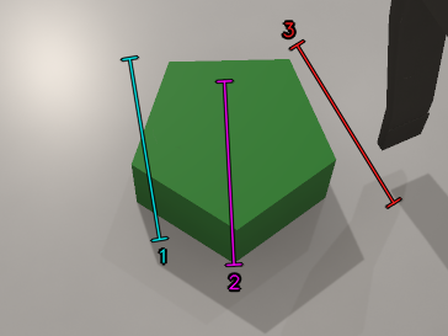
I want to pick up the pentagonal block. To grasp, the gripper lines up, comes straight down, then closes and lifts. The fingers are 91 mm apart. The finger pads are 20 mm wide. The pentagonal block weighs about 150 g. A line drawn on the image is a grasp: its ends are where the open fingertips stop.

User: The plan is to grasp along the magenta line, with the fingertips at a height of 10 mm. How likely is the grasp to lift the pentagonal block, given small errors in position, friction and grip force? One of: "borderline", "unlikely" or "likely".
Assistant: likely
